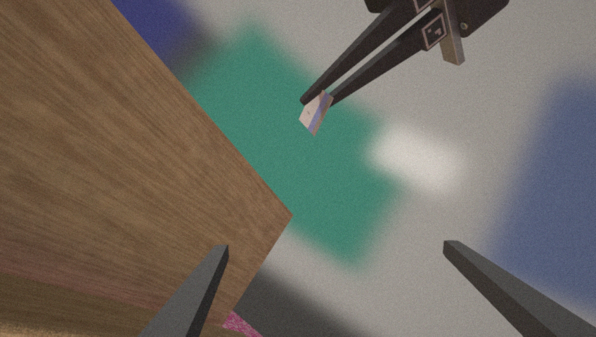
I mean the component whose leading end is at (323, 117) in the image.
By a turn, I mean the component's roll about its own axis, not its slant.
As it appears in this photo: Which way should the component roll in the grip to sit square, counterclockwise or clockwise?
Clockwise

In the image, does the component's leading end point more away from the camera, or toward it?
Toward

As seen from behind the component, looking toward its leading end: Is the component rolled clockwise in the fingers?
Yes

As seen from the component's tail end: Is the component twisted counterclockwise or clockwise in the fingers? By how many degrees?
Clockwise, 30°
